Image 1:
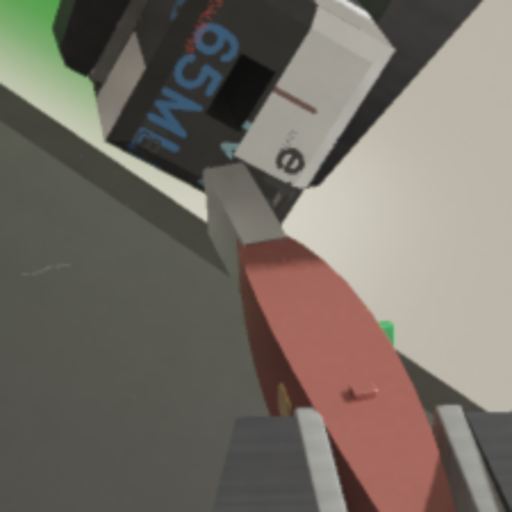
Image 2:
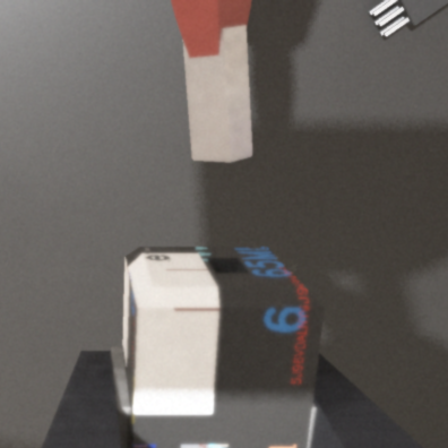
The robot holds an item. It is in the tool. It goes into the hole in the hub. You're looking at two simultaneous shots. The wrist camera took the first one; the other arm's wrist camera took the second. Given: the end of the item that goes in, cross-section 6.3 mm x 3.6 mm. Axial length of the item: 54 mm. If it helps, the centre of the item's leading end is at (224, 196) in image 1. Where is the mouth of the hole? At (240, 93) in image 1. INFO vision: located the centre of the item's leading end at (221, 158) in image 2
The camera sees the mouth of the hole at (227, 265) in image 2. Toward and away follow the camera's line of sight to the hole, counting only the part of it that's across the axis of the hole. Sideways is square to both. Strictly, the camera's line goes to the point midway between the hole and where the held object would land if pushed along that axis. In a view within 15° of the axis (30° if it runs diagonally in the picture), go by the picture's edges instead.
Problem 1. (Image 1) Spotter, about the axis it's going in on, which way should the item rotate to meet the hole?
Clockwise
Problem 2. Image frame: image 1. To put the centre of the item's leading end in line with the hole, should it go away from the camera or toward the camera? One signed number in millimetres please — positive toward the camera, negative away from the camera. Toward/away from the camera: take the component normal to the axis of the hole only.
4.1
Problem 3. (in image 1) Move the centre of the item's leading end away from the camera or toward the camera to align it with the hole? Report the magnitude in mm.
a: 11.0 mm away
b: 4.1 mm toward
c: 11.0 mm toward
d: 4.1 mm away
b
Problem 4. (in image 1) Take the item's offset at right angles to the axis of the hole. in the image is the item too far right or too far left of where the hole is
too far left
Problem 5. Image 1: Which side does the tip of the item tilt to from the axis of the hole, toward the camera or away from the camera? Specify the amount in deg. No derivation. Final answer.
6° toward
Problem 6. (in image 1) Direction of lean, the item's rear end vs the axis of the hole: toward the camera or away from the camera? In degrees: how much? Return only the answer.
6° away
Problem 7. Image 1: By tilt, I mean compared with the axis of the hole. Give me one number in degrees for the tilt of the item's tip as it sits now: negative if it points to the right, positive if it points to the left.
+4°
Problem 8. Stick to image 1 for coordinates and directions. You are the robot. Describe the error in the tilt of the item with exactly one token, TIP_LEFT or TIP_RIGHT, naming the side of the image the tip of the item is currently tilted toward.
TIP_LEFT
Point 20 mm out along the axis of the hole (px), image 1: (275, 171)
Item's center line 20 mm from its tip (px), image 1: (286, 308)
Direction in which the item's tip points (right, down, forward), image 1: [-0.21, -0.56, 0.80]
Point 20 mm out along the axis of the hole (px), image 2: (240, 85)
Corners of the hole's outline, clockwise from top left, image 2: (206, 258), (238, 258), (249, 273), (215, 273)
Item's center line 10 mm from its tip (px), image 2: (216, 70)
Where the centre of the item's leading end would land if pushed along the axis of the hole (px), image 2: (215, 251)
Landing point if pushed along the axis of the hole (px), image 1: (208, 151)
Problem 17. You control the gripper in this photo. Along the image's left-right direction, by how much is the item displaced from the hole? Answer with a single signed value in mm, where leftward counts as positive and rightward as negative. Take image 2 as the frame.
+1.5 mm
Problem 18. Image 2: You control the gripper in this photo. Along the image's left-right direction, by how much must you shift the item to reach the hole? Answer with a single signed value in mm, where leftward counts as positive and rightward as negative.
-1.5 mm
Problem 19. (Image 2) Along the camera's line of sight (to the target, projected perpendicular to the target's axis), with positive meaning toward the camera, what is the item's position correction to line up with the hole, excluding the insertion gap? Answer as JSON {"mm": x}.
{"mm": 6.1}
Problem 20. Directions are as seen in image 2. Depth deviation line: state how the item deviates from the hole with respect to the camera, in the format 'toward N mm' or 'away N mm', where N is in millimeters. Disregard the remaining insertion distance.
away 6.1 mm
